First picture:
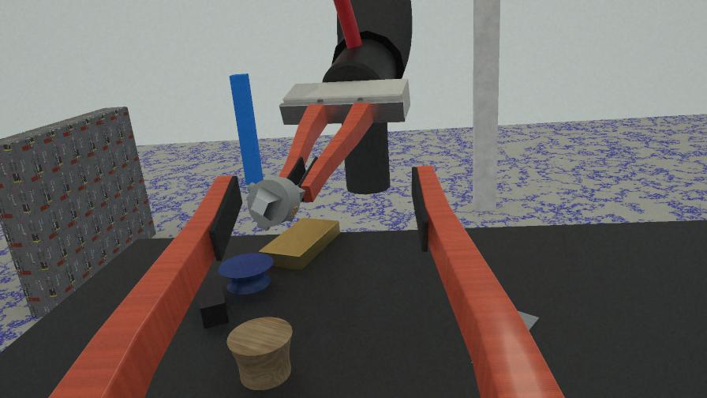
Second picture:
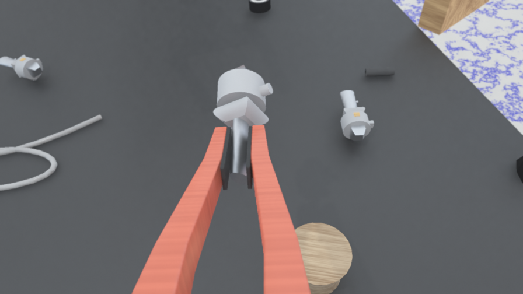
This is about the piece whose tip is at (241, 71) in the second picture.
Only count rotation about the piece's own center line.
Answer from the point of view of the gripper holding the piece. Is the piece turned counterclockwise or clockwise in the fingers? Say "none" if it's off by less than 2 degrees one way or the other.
Counterclockwise
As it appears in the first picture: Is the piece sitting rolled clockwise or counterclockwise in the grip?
Clockwise
